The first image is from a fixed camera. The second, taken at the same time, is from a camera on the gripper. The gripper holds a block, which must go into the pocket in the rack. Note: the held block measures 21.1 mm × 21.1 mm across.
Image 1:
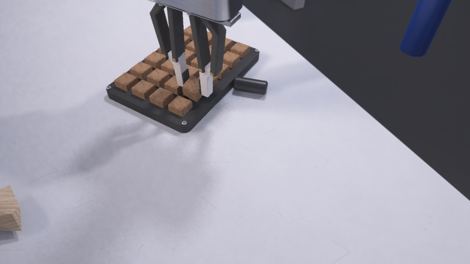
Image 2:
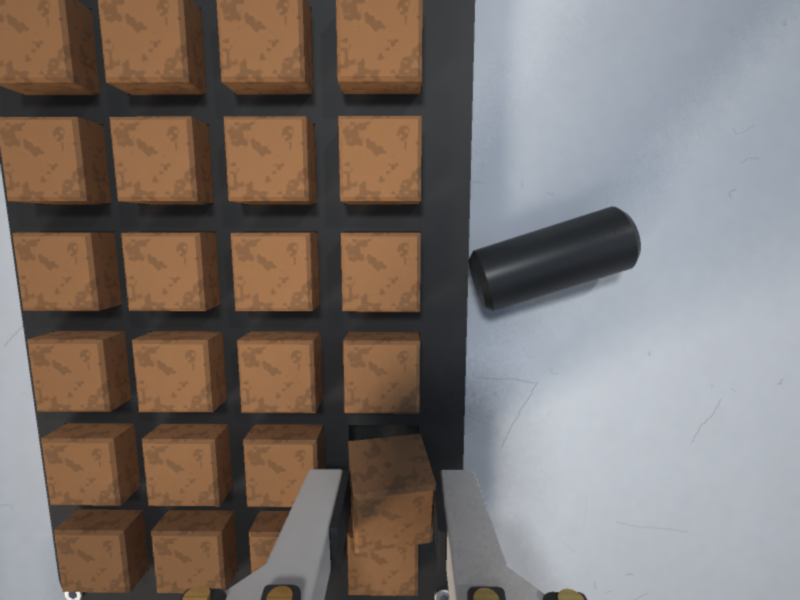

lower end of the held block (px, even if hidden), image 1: [194, 92]
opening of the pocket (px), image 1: [194, 95]
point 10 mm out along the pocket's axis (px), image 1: [194, 89]
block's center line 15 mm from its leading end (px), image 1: [194, 86]
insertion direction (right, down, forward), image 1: [-0.03, 0.69, 0.72]
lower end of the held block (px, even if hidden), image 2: [384, 462]
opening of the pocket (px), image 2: [383, 457]
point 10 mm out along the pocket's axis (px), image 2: [382, 475]
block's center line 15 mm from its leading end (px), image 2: [391, 503]
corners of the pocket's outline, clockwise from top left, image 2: [348, 424], [419, 425], [418, 490], [349, 489]
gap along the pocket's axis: 0.43 cm
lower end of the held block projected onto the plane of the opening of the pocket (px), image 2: [384, 455]
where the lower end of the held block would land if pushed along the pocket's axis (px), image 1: [195, 95]

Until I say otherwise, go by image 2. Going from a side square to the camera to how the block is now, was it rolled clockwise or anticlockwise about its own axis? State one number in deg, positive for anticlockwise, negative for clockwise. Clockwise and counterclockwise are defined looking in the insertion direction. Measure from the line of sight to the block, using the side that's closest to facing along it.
-8.1

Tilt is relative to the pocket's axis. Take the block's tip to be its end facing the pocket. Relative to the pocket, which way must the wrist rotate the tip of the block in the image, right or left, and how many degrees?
Right, 11.8 degrees

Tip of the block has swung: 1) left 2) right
1

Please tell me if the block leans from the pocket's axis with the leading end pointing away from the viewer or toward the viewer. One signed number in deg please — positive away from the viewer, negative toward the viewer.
-13.8

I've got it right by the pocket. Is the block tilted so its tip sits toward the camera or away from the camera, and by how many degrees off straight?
Tip toward the camera, 13.8°

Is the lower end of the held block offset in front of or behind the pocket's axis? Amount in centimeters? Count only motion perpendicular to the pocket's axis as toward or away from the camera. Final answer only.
in front, 0.08 cm

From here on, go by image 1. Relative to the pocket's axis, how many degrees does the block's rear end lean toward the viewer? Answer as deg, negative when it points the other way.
+18.0

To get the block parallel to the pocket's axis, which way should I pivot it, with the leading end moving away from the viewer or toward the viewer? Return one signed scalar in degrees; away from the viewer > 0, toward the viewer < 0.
-18.0
